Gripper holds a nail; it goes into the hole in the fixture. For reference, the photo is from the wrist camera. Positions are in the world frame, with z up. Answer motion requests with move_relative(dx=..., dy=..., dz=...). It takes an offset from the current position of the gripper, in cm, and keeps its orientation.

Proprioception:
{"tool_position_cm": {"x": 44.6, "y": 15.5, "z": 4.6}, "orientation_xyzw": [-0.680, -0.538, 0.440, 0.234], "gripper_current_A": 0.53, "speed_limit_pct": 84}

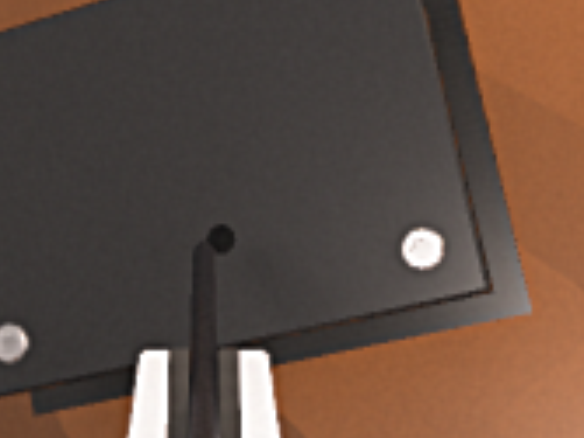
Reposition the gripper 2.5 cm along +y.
move_relative(dx=0.0, dy=2.5, dz=0.0)
